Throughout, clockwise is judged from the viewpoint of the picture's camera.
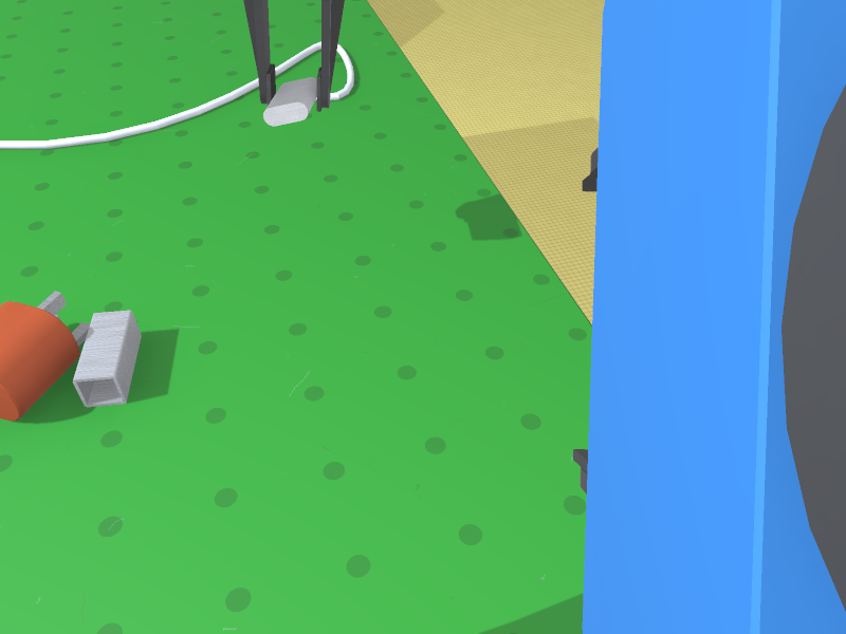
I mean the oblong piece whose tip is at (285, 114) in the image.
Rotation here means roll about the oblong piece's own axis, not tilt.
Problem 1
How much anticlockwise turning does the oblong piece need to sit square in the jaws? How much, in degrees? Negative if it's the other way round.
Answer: -17
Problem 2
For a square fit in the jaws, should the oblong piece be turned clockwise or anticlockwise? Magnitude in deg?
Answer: 17 degrees clockwise
